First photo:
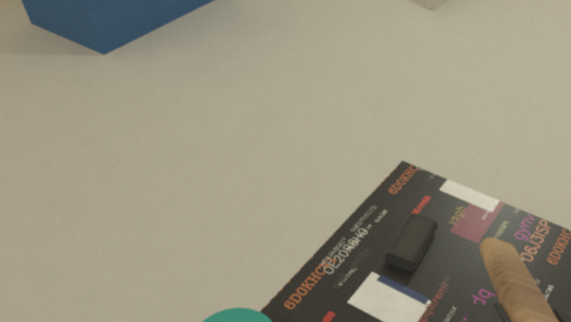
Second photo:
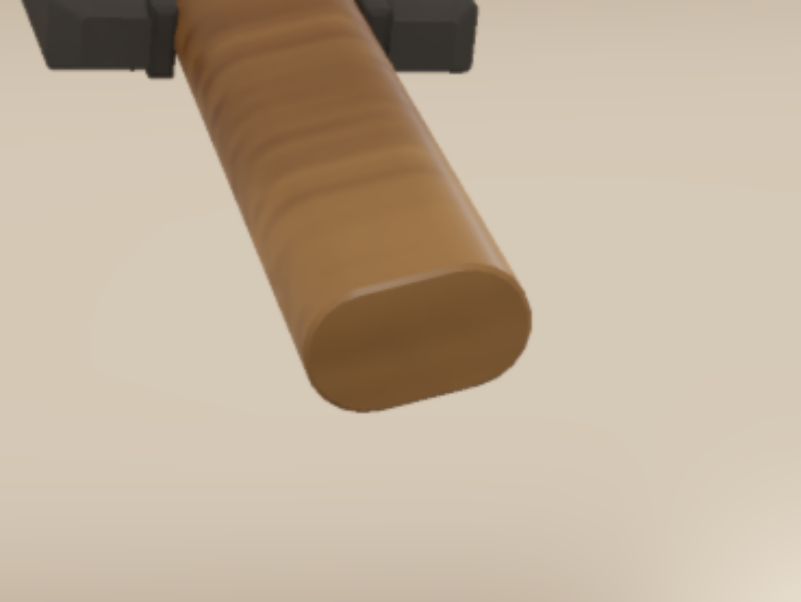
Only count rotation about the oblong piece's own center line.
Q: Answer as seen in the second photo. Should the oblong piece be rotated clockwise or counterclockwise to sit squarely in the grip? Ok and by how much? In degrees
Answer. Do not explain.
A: clockwise, 15°

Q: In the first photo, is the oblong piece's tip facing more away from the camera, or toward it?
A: away

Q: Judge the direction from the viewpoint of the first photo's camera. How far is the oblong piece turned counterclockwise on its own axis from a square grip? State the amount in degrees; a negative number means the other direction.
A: -15

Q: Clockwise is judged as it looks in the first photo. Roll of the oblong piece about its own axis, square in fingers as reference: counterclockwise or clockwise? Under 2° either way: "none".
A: clockwise
